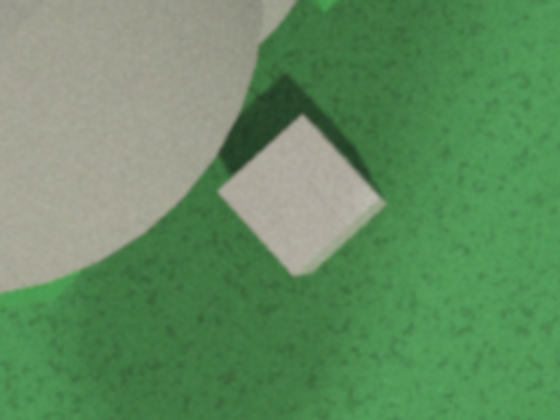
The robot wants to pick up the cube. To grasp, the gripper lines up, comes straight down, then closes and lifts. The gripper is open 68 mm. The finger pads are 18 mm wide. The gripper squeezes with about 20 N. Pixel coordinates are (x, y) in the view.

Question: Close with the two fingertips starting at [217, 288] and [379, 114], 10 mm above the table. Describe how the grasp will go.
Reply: It's held firmly, and lifts cleanly.
